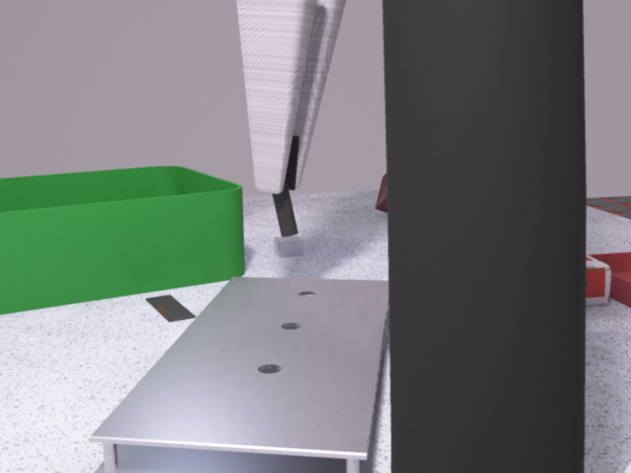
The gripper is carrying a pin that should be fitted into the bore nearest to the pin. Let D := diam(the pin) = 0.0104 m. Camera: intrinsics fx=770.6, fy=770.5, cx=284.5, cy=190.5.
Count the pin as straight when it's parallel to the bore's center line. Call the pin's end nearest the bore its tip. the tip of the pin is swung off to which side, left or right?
right
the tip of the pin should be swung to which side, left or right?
left
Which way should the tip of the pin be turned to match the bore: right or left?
Left
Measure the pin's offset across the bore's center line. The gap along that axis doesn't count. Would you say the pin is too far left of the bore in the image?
Yes
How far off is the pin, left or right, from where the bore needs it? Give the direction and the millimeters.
9.7 mm left
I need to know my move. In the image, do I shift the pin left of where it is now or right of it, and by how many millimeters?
Right of it, 9.7 mm
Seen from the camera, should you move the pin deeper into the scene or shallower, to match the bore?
Shallower
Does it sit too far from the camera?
Yes.
